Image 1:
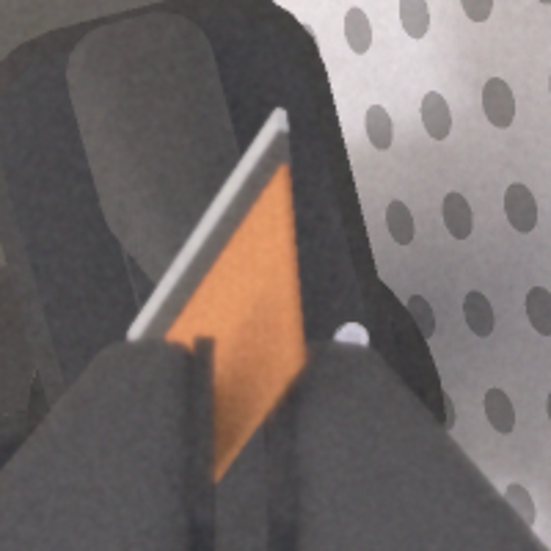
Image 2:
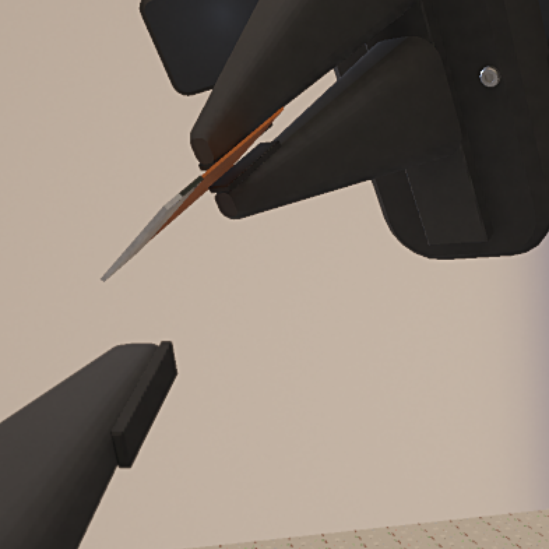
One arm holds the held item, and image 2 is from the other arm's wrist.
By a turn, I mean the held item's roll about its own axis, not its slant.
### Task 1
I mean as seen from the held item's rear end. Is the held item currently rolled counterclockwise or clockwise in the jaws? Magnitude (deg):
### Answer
clockwise, 31°
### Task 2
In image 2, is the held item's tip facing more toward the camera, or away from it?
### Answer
toward
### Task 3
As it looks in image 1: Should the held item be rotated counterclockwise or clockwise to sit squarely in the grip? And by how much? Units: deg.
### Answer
counterclockwise, 31°
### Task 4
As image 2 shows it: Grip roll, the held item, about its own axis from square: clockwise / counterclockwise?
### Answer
counterclockwise
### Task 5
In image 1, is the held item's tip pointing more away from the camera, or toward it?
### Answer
away
